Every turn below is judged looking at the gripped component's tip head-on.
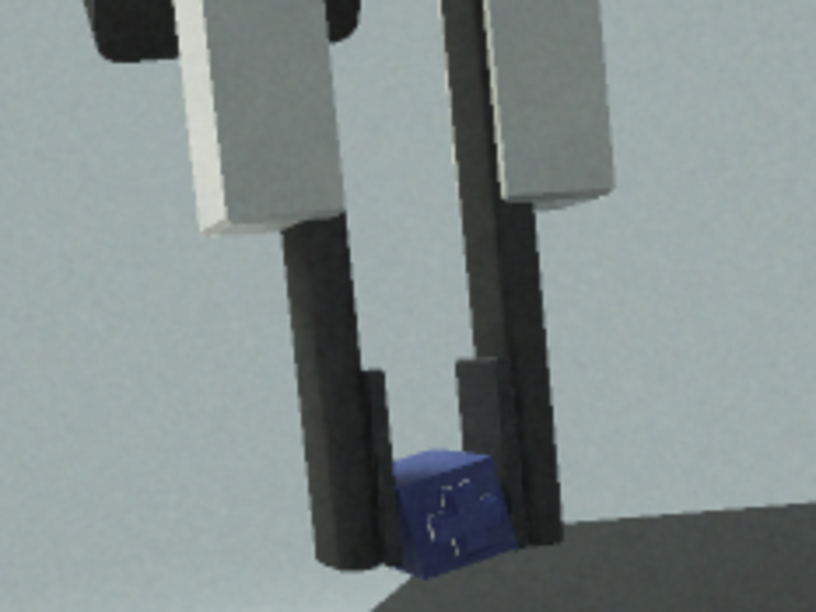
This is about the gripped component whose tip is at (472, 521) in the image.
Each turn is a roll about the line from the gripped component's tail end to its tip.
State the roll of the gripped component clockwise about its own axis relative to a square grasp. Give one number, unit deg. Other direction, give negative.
-11
